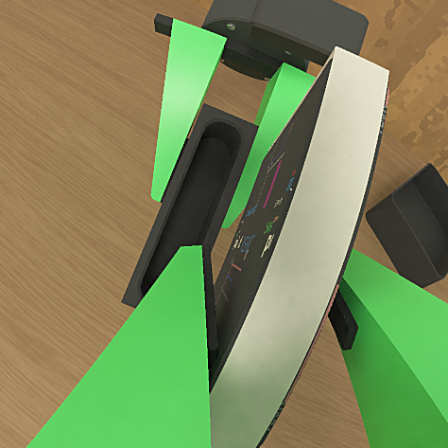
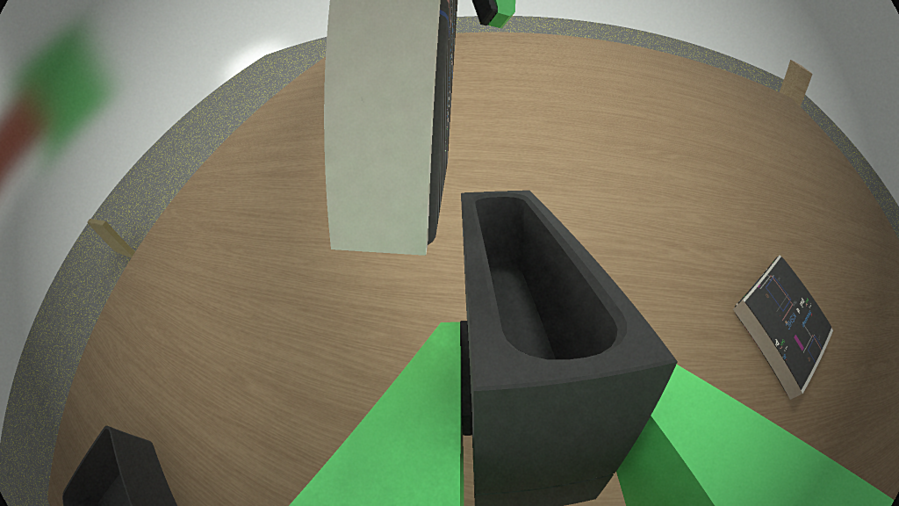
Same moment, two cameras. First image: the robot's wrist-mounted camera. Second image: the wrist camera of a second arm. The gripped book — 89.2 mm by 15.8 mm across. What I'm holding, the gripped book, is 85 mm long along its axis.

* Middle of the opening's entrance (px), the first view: [192, 213]
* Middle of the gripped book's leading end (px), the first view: [248, 249]
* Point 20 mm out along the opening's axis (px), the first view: [196, 211]
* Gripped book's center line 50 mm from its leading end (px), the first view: [272, 252]
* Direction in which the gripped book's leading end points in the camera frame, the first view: [0.08, 0.20, 0.98]
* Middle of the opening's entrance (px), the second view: [519, 234]
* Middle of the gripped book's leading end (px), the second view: [415, 183]
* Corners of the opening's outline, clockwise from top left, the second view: [473, 194], [521, 193], [635, 342], [509, 358]
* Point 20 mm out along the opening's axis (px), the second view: [519, 158]
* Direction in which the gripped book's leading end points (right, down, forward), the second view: [-0.06, 0.91, 0.42]
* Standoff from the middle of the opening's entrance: 13.8 mm
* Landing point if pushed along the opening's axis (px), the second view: [419, 231]
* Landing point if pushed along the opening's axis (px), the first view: [241, 247]
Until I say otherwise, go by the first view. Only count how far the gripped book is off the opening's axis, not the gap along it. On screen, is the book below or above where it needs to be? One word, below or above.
below
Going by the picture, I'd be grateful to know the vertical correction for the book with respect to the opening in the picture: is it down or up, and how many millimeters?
Up, 16.1 mm
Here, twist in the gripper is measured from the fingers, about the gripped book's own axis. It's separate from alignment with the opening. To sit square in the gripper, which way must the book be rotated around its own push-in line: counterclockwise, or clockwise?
It must be rotated counterclockwise, by 26 degrees.
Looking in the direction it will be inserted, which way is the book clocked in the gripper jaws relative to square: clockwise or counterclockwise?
Clockwise
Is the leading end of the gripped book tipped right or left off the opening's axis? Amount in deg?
Right, 6°
